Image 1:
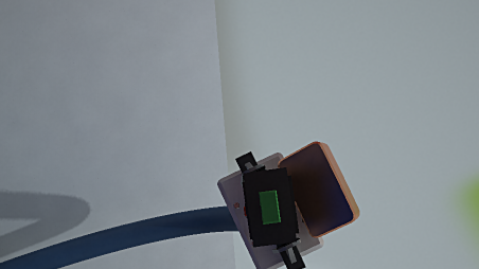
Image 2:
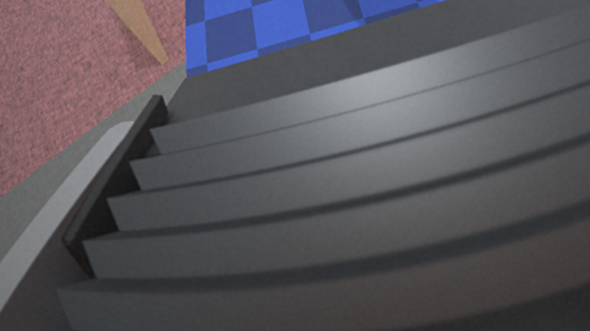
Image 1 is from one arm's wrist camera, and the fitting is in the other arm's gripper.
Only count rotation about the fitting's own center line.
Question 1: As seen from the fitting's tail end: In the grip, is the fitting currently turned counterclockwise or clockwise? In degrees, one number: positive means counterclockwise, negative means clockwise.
18
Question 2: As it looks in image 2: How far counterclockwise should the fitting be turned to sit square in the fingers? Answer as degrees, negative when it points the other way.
-18
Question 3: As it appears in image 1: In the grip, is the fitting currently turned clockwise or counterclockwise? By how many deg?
Clockwise, 18°
